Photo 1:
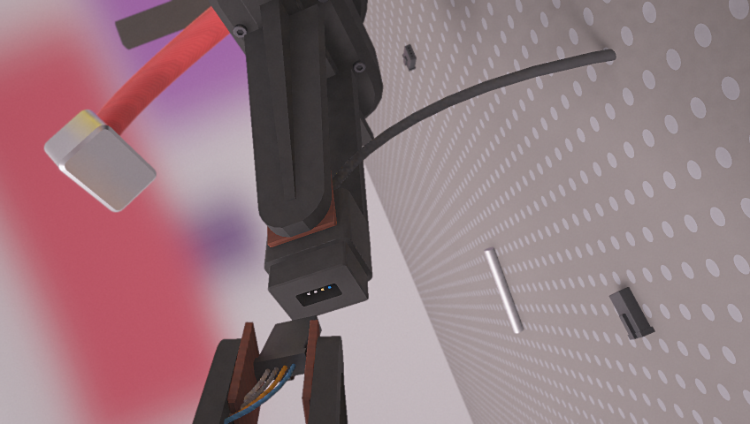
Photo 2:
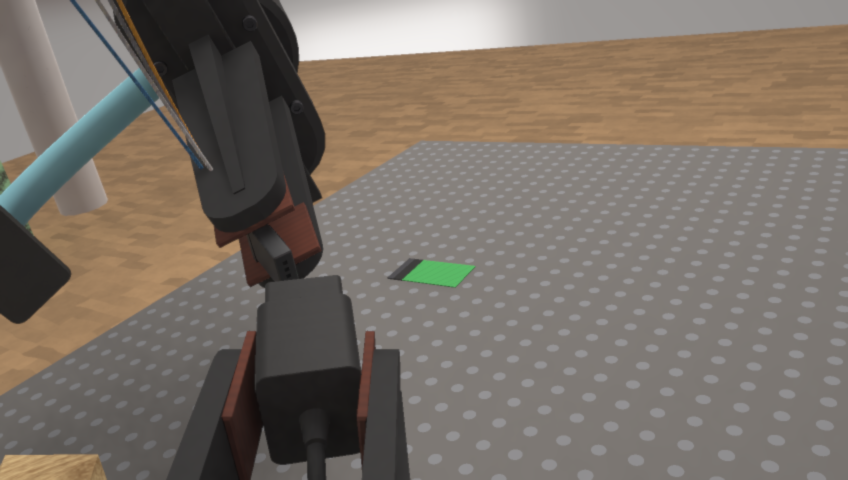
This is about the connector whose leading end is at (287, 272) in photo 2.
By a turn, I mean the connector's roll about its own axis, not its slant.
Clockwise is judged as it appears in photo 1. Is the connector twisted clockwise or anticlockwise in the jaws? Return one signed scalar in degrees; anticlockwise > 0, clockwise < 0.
14.3
